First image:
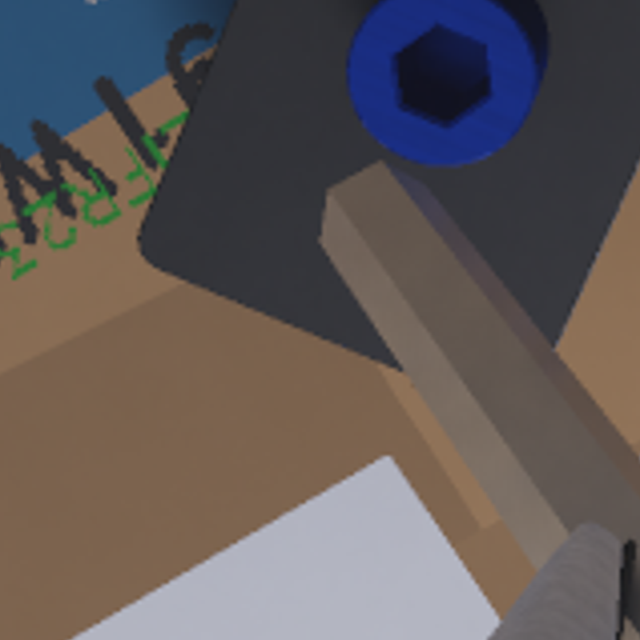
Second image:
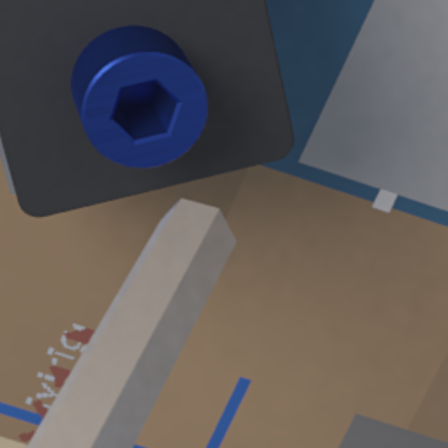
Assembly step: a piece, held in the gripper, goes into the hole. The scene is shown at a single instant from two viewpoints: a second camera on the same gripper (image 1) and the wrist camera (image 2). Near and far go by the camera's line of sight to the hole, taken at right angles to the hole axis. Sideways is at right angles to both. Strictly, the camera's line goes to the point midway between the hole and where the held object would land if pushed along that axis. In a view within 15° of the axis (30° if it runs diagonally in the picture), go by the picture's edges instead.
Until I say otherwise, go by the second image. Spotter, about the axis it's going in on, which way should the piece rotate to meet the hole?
Counterclockwise
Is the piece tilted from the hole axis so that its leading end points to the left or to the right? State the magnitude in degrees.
Right, 30°
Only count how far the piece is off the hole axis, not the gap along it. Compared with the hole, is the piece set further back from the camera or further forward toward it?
Further forward
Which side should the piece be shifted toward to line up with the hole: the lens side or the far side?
the far side
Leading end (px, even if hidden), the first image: (370, 210)
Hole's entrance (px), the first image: (440, 75)
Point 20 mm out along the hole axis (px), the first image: (408, 134)
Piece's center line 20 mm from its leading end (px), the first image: (457, 330)
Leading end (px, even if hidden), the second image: (199, 228)
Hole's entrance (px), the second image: (145, 112)
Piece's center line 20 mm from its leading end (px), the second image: (147, 324)
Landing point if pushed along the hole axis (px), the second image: (142, 108)
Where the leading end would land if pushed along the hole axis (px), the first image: (441, 82)
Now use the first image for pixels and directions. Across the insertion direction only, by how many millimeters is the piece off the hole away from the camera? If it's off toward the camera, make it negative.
+1 mm
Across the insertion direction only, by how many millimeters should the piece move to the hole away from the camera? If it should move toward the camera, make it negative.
-1 mm
